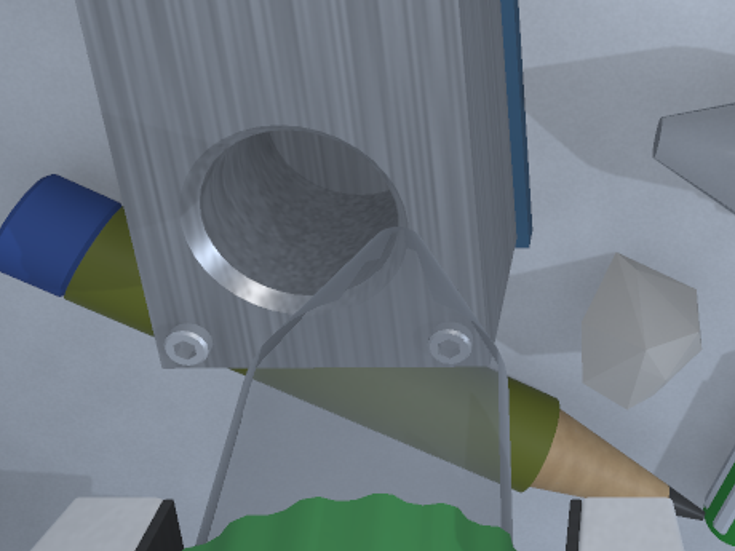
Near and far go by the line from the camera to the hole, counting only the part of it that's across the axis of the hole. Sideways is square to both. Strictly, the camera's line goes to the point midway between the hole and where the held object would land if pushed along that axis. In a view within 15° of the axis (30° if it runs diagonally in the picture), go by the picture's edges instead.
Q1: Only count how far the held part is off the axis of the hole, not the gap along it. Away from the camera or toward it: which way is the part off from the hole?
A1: toward

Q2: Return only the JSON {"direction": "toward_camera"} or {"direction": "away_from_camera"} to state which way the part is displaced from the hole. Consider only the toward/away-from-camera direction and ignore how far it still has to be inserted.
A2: {"direction": "toward_camera"}

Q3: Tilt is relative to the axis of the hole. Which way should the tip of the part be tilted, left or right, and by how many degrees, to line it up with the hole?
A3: Right, 9 degrees

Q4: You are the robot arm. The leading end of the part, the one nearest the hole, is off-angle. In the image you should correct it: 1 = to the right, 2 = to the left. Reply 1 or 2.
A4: 1

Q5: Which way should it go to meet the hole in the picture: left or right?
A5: Left

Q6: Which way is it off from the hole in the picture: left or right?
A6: Right

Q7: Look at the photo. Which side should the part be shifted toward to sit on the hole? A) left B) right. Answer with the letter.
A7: A
